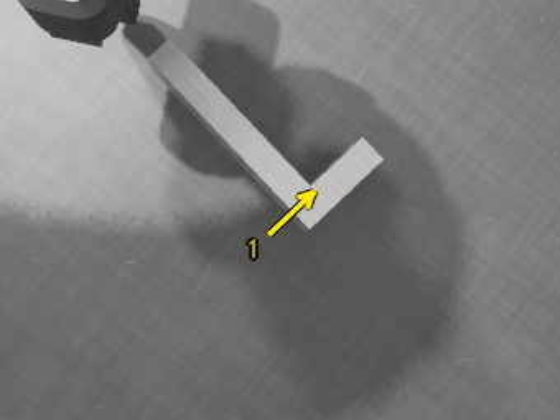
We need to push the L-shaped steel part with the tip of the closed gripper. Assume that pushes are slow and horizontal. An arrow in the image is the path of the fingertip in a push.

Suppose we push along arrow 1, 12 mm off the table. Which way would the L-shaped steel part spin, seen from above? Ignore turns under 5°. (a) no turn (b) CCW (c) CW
b
